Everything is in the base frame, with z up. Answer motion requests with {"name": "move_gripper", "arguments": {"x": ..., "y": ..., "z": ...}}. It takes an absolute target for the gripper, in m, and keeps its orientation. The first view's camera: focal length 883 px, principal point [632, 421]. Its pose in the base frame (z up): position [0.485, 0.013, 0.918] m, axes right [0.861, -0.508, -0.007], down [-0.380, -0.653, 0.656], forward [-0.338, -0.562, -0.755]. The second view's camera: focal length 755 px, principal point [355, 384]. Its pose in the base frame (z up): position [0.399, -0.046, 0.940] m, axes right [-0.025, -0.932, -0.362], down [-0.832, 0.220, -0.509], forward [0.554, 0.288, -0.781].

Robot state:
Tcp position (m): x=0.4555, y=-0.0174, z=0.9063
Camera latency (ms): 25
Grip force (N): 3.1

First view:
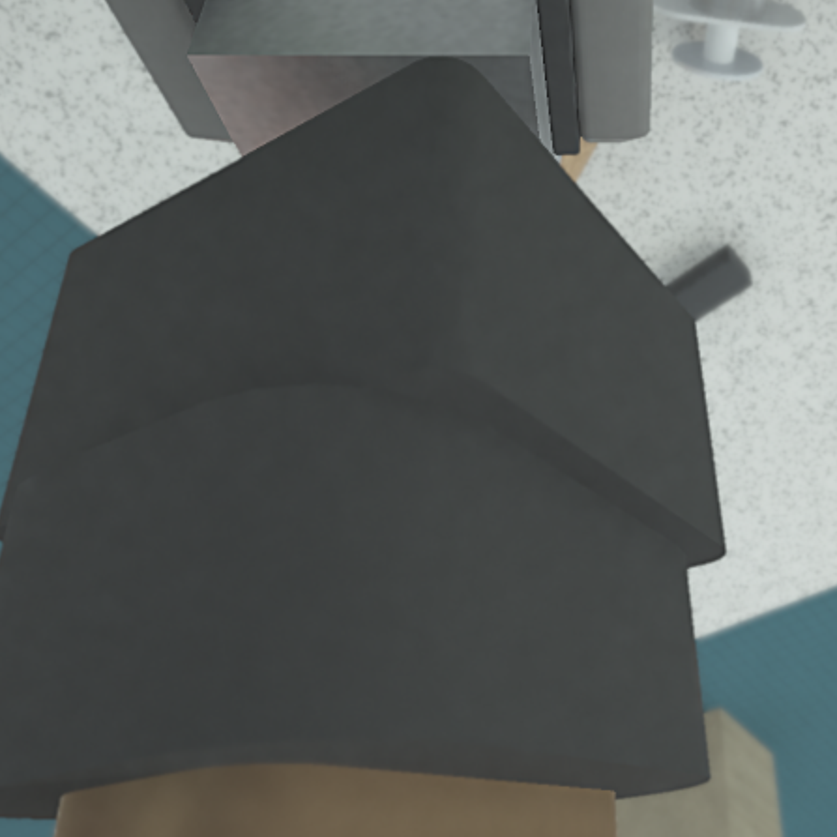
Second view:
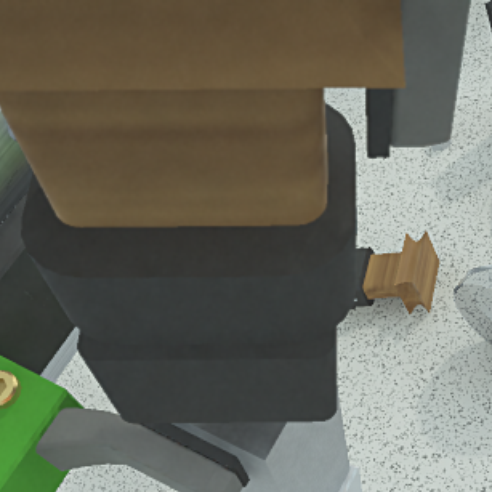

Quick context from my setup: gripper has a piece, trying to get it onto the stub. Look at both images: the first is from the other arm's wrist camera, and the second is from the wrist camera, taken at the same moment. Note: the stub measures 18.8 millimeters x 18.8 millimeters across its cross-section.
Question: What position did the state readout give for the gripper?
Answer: x=0.4555, y=-0.0174, z=0.9063

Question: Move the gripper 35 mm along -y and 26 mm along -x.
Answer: {"name": "move_gripper", "arguments": {"x": 0.4295, "y": -0.0524, "z": 0.9063}}

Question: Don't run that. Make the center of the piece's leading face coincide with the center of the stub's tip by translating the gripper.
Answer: {"name": "move_gripper", "arguments": {"x": 0.4554, "y": -0.0134, "z": 0.8975}}
